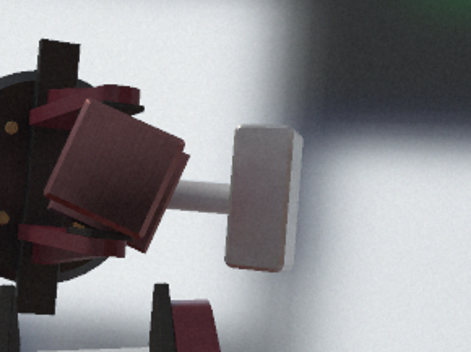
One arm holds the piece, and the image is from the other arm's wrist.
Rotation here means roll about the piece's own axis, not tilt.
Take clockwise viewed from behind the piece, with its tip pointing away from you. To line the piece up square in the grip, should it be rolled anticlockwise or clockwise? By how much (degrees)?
Clockwise, 19°
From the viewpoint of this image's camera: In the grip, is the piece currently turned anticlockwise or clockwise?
Clockwise
